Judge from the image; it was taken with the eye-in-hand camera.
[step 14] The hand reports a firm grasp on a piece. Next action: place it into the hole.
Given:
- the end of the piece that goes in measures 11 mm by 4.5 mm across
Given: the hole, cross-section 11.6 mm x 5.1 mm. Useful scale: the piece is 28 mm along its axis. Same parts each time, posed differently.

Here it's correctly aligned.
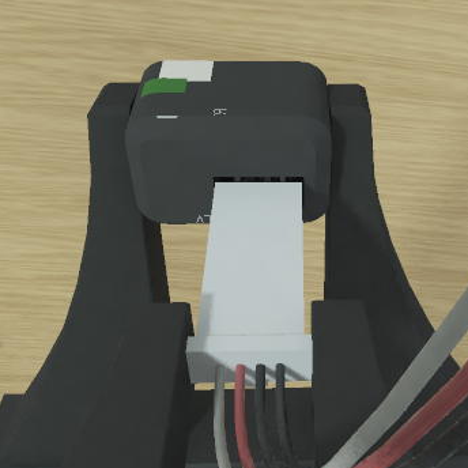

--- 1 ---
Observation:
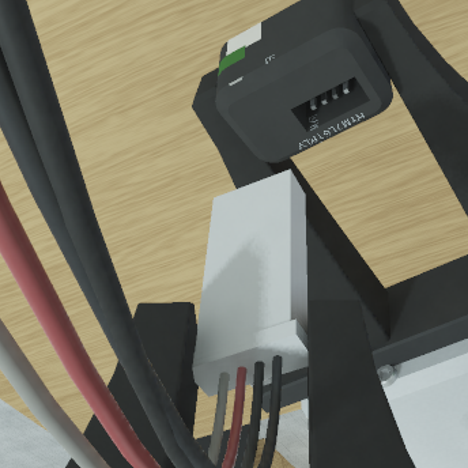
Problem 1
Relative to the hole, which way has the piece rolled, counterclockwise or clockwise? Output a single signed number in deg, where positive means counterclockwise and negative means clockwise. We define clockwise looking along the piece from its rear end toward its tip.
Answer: -7
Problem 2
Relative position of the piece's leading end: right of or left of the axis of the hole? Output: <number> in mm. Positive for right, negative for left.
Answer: -11
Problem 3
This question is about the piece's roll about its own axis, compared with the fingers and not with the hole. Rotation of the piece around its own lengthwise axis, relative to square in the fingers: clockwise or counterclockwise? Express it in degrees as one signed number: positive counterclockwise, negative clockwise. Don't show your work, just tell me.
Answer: 25
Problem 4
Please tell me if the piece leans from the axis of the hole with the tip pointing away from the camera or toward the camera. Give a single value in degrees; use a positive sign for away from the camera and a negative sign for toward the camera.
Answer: 3
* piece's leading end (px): (259, 194)
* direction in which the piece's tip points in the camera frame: [-0.06, -0.66, 0.75]

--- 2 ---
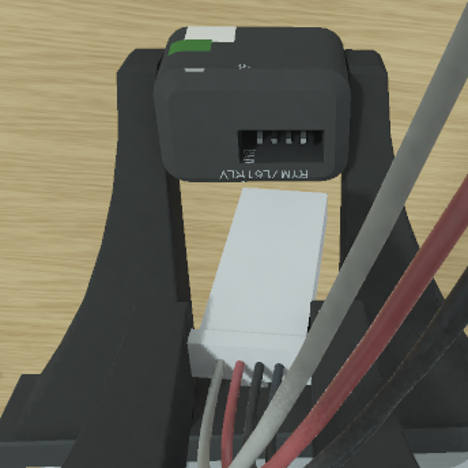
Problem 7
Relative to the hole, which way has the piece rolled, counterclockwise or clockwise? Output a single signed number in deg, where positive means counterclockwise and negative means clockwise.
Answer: 0
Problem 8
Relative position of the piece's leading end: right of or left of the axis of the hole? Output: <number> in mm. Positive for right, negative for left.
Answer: 1
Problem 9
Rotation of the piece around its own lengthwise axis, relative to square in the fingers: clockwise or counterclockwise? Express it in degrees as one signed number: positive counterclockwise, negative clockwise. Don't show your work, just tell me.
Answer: 0
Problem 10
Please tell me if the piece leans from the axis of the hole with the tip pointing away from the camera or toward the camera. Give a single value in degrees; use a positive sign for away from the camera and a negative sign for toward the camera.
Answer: 0
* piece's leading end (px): (285, 203)
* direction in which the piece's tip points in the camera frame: [0.06, -0.61, 0.79]

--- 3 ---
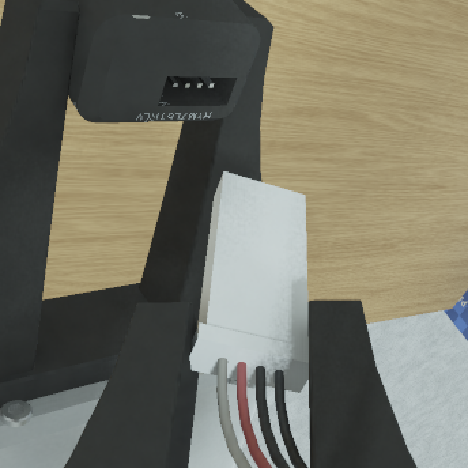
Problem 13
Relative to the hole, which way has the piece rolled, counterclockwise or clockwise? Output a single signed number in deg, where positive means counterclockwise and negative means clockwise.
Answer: 1
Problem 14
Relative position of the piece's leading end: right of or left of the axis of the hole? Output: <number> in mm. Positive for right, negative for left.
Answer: -2
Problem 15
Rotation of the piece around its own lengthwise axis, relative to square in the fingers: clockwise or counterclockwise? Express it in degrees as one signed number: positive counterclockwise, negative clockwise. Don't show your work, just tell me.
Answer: -21
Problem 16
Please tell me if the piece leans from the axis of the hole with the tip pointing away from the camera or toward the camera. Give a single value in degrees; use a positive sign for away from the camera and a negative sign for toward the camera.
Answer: 24
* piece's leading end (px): (259, 194)
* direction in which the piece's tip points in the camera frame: [-0.06, -0.66, 0.75]
